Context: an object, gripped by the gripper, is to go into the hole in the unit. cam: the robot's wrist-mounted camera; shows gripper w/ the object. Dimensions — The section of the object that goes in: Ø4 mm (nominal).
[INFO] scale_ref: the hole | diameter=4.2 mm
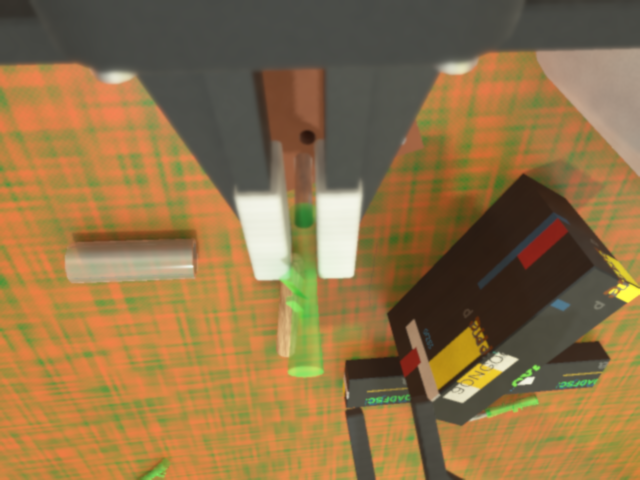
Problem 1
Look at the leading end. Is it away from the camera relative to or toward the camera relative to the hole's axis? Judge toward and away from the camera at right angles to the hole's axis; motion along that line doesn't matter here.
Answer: Toward
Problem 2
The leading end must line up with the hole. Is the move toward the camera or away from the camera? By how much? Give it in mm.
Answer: Away, 1 mm
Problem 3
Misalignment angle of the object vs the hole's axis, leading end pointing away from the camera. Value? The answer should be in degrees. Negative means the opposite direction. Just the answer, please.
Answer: -15
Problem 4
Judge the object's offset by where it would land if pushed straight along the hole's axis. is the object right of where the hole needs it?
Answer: no
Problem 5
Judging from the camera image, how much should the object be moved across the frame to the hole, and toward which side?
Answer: 1 mm toward the right
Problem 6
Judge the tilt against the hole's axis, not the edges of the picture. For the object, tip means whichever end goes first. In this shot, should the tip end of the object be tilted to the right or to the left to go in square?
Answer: It should be tilted to the right.
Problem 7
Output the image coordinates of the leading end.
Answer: (303, 158)
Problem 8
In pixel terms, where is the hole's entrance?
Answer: (307, 137)
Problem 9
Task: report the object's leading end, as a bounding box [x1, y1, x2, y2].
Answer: [294, 152, 311, 164]
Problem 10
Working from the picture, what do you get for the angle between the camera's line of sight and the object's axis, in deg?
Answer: 49 degrees
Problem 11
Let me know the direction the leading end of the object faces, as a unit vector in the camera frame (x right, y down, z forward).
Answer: [-0.03, -0.85, 0.53]
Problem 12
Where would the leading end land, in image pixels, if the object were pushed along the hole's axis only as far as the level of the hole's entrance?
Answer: (304, 134)
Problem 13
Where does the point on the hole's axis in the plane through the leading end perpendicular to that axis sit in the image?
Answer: (306, 161)
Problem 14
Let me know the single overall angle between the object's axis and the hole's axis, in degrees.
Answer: 16 degrees
